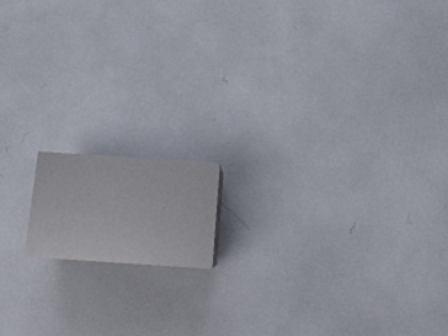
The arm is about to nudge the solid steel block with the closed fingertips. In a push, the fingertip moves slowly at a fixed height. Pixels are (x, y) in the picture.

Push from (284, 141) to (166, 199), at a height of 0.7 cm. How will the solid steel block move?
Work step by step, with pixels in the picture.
In the picture, it goes mostly left.
The center of mass is at (133, 211). Projected to the push's height, it's at (138, 212).
The push's line passes through the center of mass.
Pushing left, through the center of mass, slides it with almost no turn.
Answer: It slides along with almost no turn.
